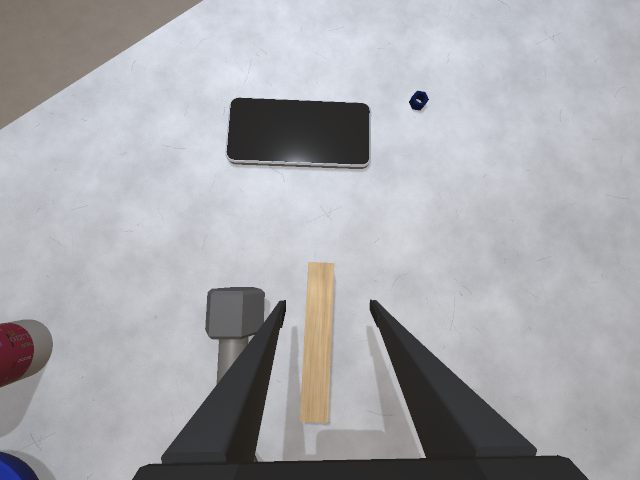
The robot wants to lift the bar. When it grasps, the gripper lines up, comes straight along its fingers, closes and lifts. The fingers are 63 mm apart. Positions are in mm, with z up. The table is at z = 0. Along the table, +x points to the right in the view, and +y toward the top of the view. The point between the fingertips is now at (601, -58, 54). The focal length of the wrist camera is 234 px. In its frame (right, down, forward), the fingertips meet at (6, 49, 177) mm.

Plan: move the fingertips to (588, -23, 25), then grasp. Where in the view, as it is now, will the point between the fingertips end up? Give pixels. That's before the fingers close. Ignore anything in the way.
(311, 259)

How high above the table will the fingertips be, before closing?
25 mm

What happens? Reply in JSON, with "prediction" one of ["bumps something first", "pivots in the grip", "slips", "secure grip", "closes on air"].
{"prediction": "secure grip"}
